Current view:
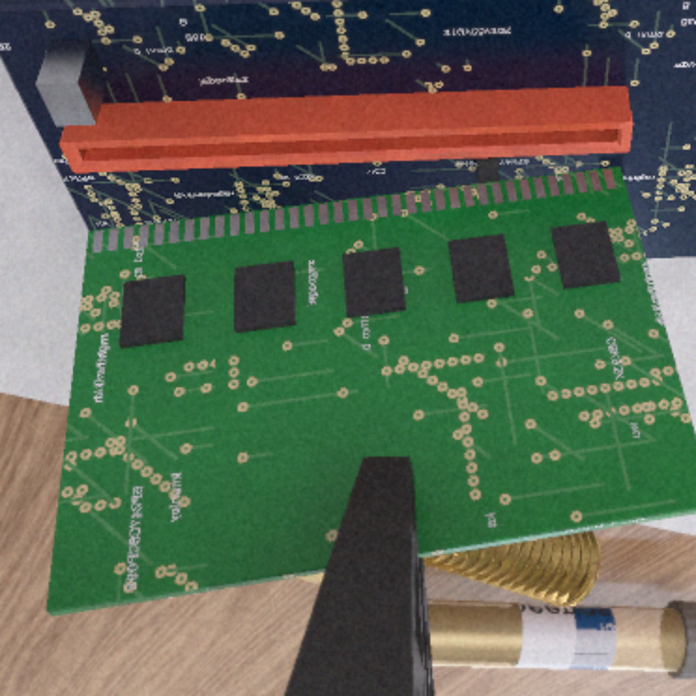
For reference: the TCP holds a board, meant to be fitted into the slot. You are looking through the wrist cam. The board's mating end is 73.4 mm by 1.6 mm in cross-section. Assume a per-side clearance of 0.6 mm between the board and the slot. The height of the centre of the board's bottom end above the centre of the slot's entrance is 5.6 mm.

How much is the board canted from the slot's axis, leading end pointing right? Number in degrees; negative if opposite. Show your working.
Leading end at (362, 200)
30 mm back along its center line: (378, 392)
If it were straight, that would be at (351, 393)
The difference has a component of 26.5 px right
At about 8.29 px/mm, that's 26.5 / 8.29 = 3.2 mm
Its tail end leans asin(3.2 / 30) = 6° that way, so its leading end points left
Answer: -6
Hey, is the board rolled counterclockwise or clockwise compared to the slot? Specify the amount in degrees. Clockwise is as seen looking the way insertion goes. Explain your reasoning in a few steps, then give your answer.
Across its leading end, its midline runs from (102, 231) to (608, 170)
Matched to the slot, that would run from (102, 231) to (608, 170)
So it's rolled about 0°
Answer: 0 deg
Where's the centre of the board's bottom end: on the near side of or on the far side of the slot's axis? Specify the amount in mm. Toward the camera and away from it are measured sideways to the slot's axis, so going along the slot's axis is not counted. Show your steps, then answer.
Leading end at (362, 200), slot at (351, 147)
Gap along the axis ≈ 5.6 mm
Pushed straight in, it lands at (363, 169)
Its miss has a component of 21.4 px to the far side
Scale that way ≈ 4.62 px/mm
Offset = 21.4 / 4.62 = 4.6 mm
Answer: 4.6 mm to the far side
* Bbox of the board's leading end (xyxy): [100, 166, 609, 235]
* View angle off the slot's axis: 49 deg
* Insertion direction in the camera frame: [-0.06, -0.77, 0.63]
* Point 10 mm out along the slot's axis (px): (348, 203)
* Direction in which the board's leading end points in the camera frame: [-0.16, -0.77, 0.62]
